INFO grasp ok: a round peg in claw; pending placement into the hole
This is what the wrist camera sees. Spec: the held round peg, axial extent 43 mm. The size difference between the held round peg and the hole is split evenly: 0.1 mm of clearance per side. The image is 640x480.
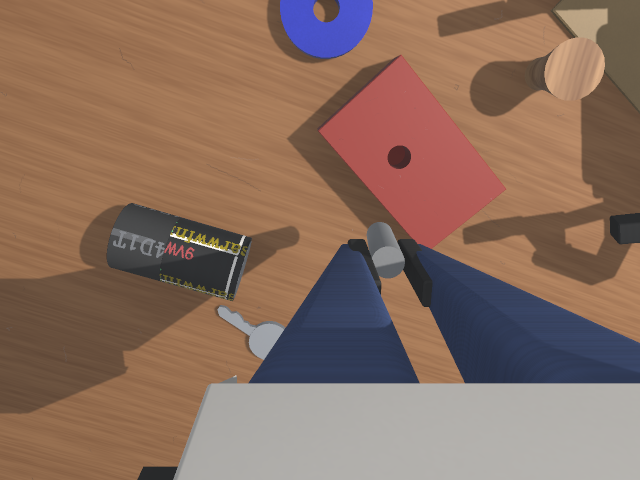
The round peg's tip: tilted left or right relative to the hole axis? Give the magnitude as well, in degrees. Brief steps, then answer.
Tip at [379, 234]
30 mm back along its center line: [384, 252]
If it were straight, that would be at [392, 259]
The difference has a component of 7.5 px left
At about 2.88 px/mm, that's 7.5 / 2.88 = 2.6 mm
Its rear end leans asin(2.6 / 30) = 5° that way, so its tip points right
Final answer: 5° right

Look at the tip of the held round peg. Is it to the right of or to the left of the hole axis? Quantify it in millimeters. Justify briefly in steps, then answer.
Tip at [379, 234], hole at [399, 157]
Gap along the axis ≈ 29.6 mm
Pushed straight in, it lands at [370, 216]
Its miss has a component of 26.1 px left
Scale that way ≈ 2.14 px/mm
Offset = 26.1 / 2.14 = 12.2 mm
Final answer: 12.2 mm left

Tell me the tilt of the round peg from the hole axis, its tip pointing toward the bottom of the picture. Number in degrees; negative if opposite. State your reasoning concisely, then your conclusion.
Tip at [379, 234]
30 mm back along its center line: [384, 252]
If it were straight, that would be at [392, 259]
The difference has a component of 6.8 px toward the top of the picture
At about 2.72 px/mm, that's 6.8 / 2.72 = 2.5 mm
Its rear end leans asin(2.5 / 30) = 5° that way, so its tip points toward the bottom of the picture
Final answer: 5

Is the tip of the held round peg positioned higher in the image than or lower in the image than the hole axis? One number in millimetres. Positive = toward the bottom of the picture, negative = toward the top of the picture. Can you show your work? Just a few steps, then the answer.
Tip at [379, 234], hole at [399, 157]
Gap along the axis ≈ 29.6 mm
Pushed straight in, it lands at [370, 216]
Its miss has a component of 59.6 px toward the bottom of the picture
Scale that way ≈ 2.12 px/mm
Offset = 59.6 / 2.12 = 28.1 mm
Final answer: 28.1
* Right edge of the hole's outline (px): [411, 157]
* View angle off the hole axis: 13°
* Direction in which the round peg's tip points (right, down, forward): [0.09, -0.21, 0.97]
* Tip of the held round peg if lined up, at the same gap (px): [413, 166]
